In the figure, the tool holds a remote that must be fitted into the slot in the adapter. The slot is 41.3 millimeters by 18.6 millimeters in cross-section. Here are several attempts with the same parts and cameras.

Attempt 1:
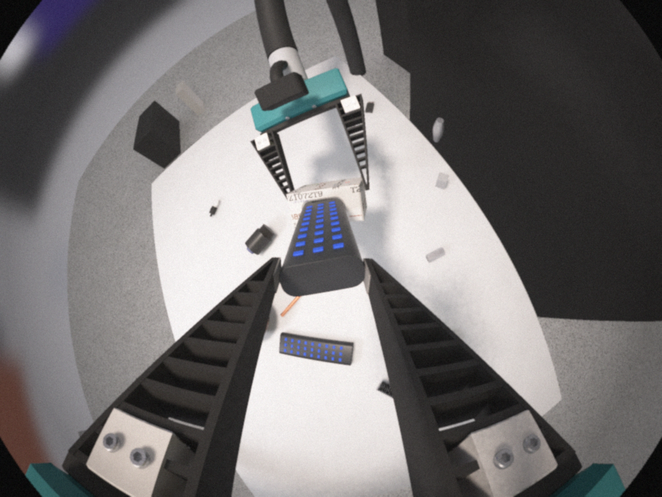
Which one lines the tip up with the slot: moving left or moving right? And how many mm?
left, 2 mm

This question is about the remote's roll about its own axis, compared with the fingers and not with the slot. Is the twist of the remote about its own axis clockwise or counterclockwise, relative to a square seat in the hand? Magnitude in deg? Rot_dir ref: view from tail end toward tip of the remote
counterclockwise, 12°

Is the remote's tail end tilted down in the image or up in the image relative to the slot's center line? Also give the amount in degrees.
up, 1°

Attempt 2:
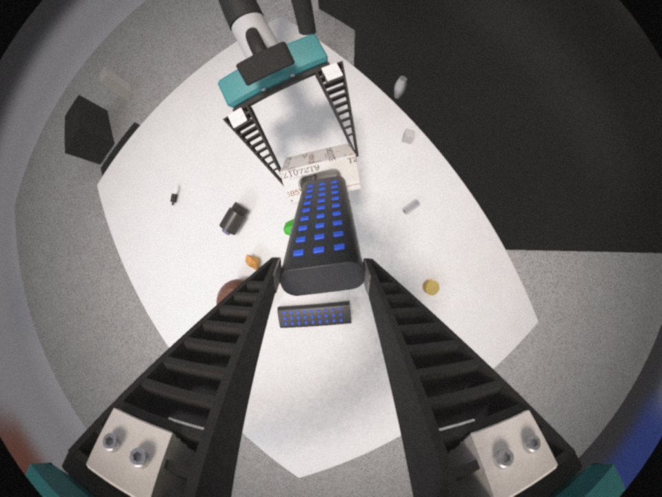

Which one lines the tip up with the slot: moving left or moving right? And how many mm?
left, 3 mm

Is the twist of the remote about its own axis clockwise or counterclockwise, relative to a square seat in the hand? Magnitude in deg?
counterclockwise, 11°

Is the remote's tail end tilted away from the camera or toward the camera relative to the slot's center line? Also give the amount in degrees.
toward, 2°

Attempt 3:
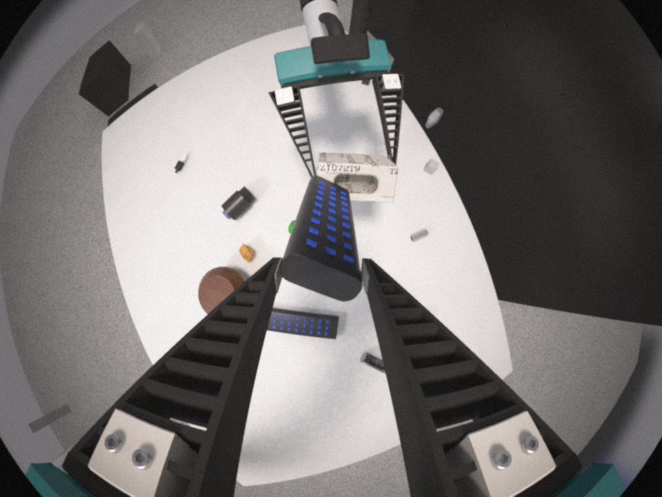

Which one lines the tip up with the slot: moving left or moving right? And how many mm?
right, 26 mm

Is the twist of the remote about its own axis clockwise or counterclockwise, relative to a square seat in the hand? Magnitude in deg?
clockwise, 25°

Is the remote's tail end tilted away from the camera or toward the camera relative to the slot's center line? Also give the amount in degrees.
toward, 1°

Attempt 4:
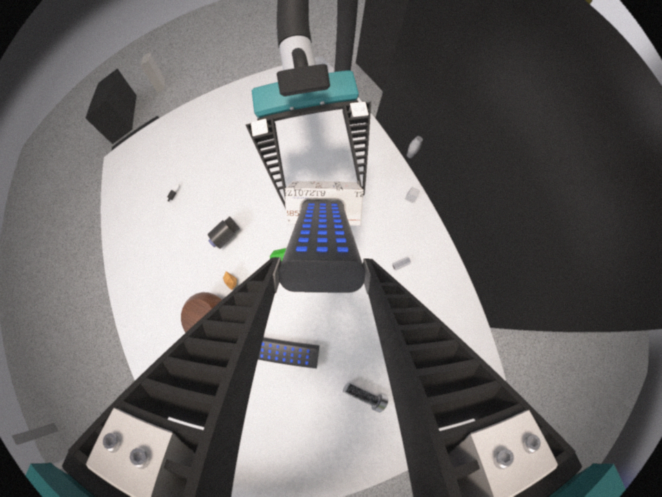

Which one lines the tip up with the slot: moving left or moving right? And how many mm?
0 mm

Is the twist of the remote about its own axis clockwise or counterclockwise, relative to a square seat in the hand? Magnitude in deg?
0°

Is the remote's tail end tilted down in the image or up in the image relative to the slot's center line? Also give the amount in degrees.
0°

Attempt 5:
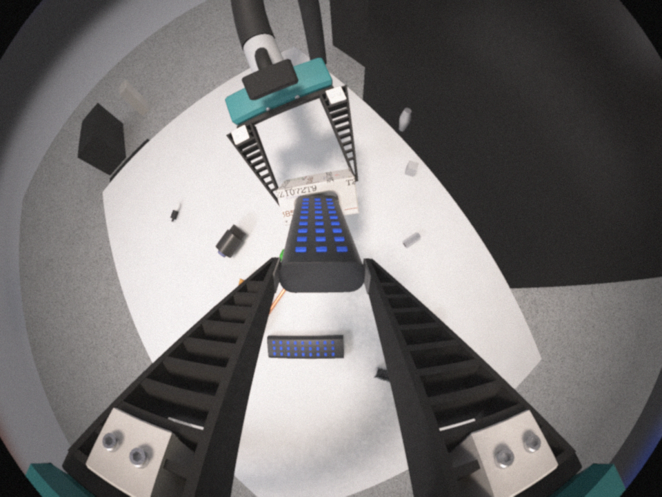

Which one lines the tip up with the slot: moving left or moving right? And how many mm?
0 mm

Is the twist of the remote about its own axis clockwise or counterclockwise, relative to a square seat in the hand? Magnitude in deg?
0°

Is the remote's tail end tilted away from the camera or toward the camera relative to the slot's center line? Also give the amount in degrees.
toward, 1°

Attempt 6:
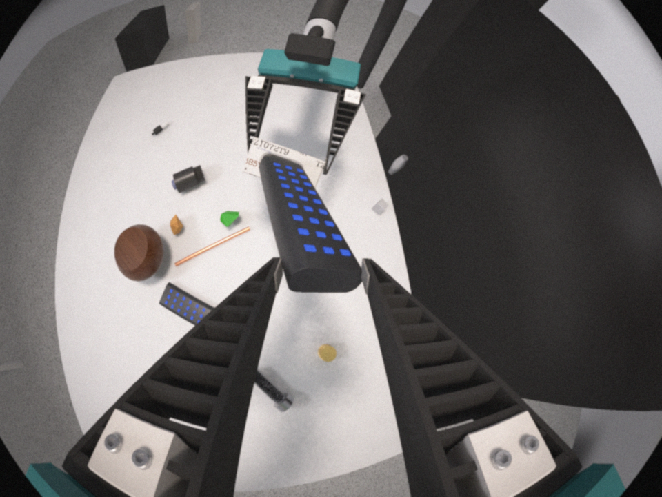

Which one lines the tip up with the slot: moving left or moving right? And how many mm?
left, 4 mm

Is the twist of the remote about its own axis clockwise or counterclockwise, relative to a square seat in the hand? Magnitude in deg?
clockwise, 25°

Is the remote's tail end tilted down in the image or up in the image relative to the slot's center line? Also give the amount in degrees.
down, 23°
